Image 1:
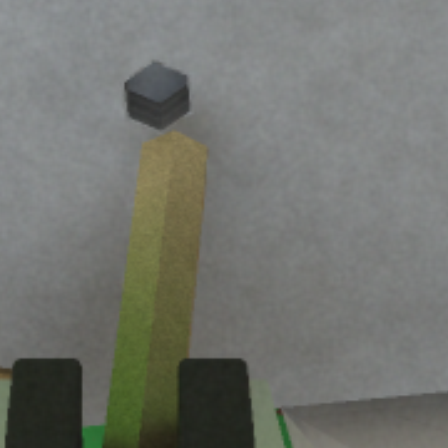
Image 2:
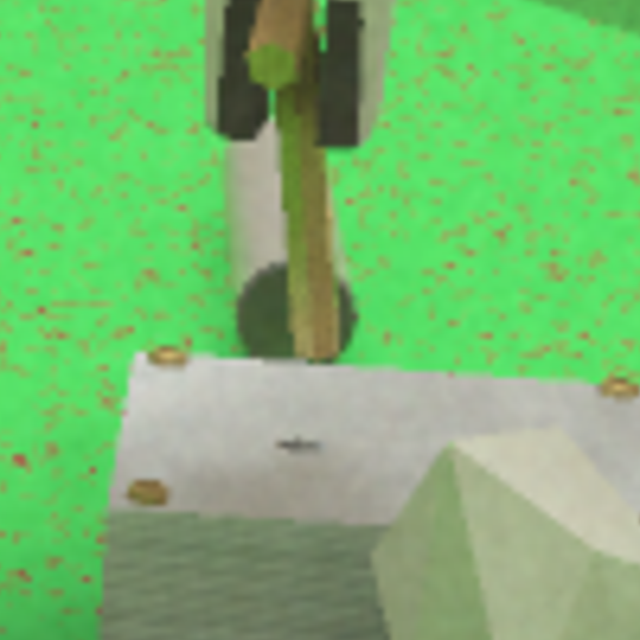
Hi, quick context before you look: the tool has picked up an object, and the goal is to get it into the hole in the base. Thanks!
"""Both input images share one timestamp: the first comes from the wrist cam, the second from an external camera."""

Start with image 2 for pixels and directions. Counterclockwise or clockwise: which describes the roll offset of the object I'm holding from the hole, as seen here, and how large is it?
Clockwise, 6°.

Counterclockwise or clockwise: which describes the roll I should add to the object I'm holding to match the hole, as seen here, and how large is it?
Counterclockwise, 6°.

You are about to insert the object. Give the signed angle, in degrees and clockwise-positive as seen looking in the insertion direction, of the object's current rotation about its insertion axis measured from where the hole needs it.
+6°

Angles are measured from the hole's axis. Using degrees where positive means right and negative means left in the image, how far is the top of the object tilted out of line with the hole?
-7°

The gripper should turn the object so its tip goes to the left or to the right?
So the tip goes to the left.

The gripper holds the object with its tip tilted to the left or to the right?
The tip is tilted to the right.

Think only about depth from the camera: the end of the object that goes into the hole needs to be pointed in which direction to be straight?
Toward the camera

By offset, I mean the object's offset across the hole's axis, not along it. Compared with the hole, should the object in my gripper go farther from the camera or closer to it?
It should go farther from the camera.

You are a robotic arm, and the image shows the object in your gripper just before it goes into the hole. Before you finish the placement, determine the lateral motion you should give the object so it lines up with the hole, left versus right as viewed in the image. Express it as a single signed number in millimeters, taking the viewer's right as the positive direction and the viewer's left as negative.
-1.5 mm

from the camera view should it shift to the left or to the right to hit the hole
to the left

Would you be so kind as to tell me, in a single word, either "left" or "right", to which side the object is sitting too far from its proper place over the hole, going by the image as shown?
right
